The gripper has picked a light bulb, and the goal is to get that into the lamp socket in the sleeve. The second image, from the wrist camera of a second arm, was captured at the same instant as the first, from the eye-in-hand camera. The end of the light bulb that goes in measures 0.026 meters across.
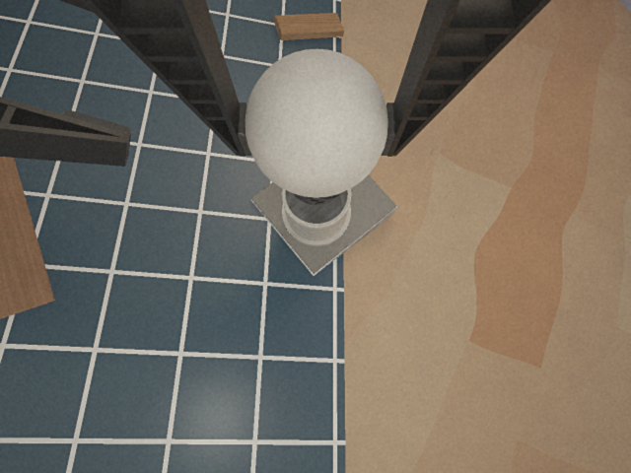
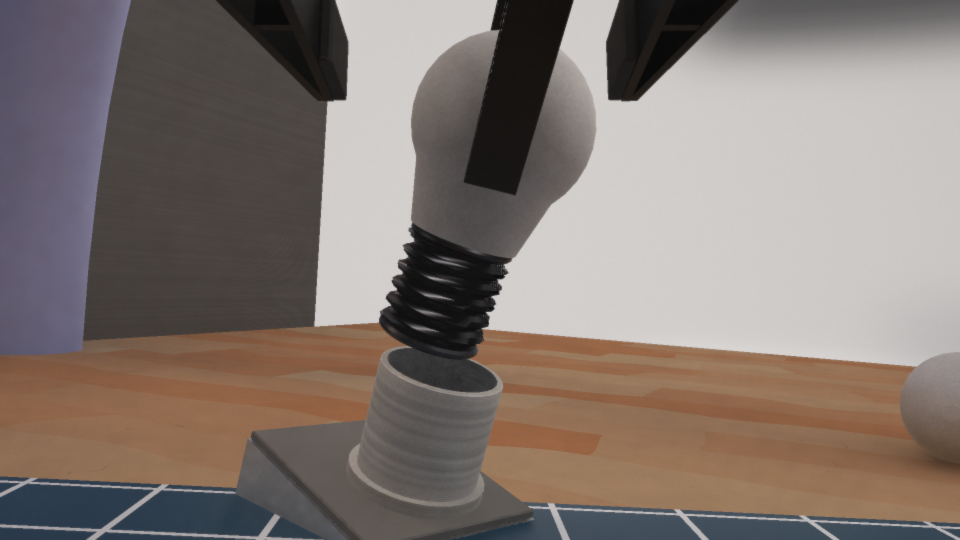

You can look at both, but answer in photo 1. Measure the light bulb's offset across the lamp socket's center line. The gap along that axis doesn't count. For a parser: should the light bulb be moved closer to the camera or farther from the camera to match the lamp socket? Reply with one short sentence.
It should be moved closer to the camera.
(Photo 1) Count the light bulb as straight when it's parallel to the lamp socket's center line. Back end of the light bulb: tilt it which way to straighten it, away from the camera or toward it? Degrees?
Away from the camera, 5.6°
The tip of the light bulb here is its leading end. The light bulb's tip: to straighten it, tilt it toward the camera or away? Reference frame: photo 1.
Toward, by 5.6°.
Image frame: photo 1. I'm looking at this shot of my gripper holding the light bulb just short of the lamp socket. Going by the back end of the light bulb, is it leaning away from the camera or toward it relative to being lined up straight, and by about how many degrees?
Toward the camera, 5.6°
